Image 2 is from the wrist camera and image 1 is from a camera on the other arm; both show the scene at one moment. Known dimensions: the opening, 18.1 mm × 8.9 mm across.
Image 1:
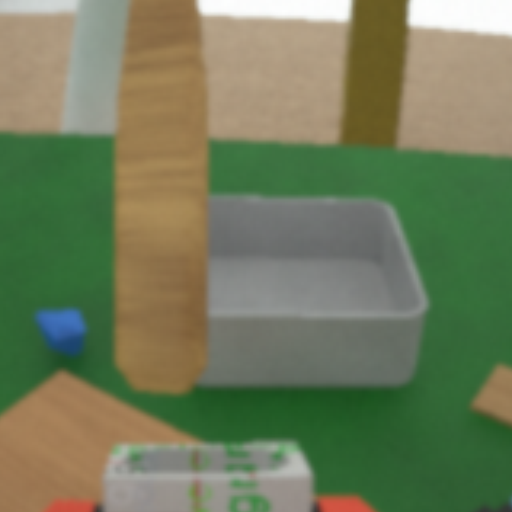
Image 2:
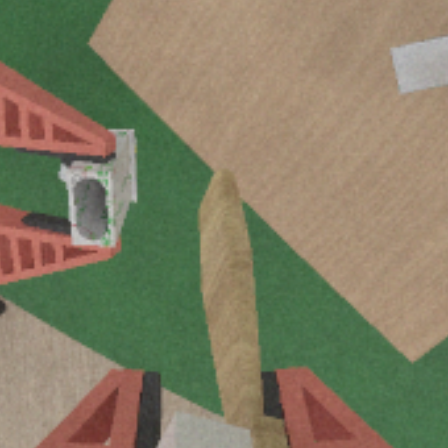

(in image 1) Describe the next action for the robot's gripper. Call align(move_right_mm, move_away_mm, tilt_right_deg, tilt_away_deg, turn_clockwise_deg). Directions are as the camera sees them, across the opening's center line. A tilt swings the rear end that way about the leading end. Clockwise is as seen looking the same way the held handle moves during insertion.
align(5.6, -33.4, 0, -2, -22)
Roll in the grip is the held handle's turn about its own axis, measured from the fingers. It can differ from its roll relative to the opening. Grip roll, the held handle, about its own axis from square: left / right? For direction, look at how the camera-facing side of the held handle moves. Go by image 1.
left
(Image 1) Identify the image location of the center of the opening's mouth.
(206, 460)
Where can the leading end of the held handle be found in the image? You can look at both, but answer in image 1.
(161, 389)
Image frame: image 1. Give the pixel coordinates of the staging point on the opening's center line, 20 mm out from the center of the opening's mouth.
(205, 276)
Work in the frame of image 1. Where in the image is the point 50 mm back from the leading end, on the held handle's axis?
(162, 66)
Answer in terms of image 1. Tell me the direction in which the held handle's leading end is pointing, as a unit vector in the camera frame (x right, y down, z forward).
[0.00, 1.00, -0.05]
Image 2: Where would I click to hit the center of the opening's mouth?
(91, 209)
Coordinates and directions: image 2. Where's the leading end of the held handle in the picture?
(216, 189)
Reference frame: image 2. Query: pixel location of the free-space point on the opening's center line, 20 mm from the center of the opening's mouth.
(75, 242)
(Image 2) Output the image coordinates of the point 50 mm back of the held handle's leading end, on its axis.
(228, 287)
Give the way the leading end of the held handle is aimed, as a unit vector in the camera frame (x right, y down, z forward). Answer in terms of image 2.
[-0.07, -0.26, 0.96]
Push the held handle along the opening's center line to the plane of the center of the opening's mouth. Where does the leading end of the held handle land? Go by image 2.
(216, 189)
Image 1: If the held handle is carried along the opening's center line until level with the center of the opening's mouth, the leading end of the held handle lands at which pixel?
(161, 393)
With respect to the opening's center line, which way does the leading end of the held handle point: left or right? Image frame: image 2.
left
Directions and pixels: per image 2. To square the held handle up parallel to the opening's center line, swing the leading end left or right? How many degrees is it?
right, 2°
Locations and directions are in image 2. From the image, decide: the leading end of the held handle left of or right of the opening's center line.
right
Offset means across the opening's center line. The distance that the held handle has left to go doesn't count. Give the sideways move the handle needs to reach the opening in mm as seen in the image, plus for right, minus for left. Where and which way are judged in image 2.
-30.5 mm
